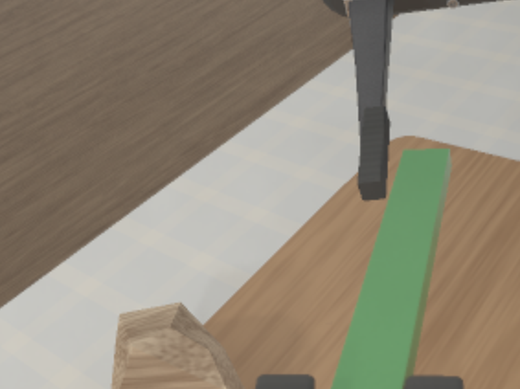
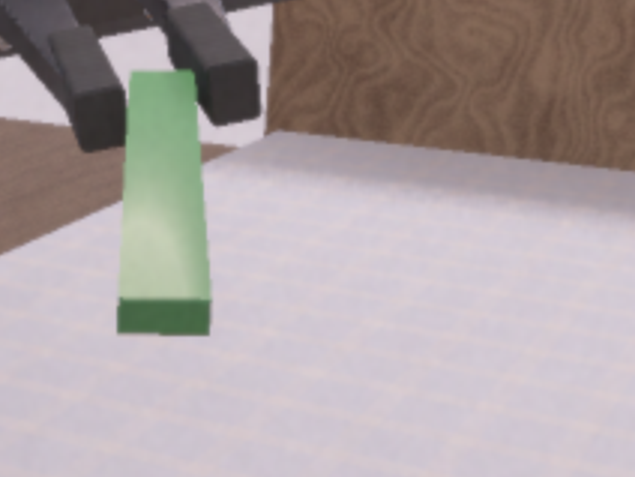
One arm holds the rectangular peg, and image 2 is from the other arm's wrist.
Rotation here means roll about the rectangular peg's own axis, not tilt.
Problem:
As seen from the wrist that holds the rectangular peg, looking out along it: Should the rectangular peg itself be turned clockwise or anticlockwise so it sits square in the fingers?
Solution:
Clockwise
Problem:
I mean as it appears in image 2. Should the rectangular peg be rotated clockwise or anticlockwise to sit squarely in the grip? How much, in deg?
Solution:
Anticlockwise, 9.0°
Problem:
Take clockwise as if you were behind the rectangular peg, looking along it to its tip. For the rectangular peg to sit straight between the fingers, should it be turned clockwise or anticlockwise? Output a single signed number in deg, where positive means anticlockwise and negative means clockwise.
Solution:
-9.0
